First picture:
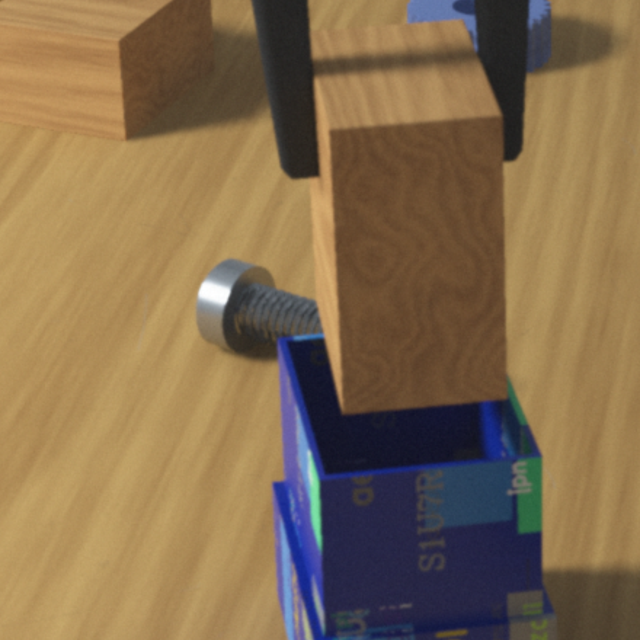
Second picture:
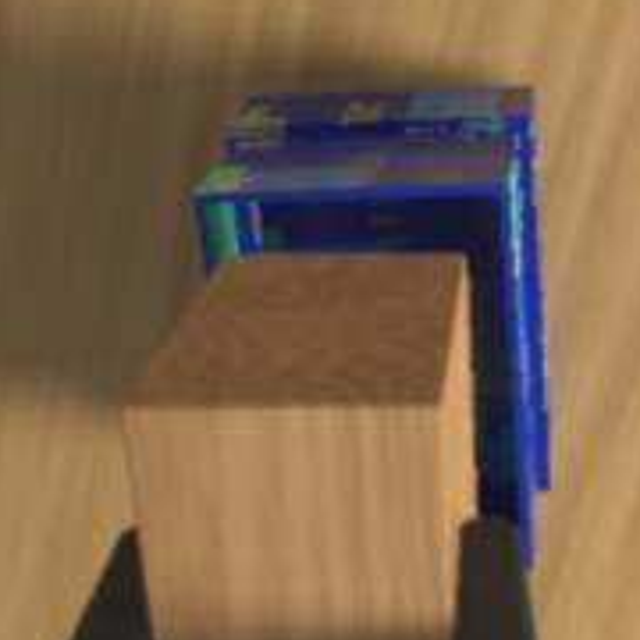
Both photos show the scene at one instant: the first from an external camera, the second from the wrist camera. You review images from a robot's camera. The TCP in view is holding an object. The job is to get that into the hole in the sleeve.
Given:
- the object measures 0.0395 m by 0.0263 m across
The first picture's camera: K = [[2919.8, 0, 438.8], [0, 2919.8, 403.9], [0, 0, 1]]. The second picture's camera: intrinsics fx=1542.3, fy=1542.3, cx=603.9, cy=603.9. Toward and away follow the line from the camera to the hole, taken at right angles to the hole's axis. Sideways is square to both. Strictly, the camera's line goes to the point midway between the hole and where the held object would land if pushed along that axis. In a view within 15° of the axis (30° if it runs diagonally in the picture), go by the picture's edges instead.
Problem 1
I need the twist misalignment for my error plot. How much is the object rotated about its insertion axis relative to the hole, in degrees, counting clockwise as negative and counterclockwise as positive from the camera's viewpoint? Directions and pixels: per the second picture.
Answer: -2°

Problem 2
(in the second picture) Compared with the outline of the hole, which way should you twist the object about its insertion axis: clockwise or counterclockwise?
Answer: Twist it counterclockwise.

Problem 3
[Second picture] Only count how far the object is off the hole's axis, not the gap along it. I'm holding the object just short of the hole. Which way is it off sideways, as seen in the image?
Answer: Left.

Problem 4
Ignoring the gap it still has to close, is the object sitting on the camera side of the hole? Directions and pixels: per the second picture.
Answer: No

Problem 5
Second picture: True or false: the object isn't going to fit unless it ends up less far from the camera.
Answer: True
